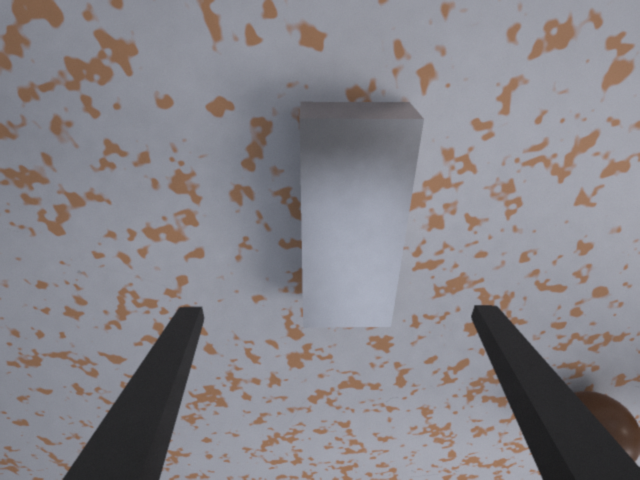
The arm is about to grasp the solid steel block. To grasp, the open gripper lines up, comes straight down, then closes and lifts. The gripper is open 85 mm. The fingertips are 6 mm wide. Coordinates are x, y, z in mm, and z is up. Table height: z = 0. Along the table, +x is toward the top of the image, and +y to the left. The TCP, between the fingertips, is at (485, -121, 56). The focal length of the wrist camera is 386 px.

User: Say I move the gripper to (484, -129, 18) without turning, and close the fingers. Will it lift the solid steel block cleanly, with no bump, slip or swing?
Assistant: Yes

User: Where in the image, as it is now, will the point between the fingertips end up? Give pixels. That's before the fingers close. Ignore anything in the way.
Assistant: (350, 244)

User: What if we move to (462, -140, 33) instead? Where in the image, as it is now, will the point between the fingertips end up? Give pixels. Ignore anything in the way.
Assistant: (380, 309)

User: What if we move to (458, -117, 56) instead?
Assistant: (324, 366)

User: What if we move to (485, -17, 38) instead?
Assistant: (36, 279)

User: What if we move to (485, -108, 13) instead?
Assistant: (298, 236)

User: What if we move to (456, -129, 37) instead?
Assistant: (353, 330)

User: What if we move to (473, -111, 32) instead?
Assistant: (307, 287)
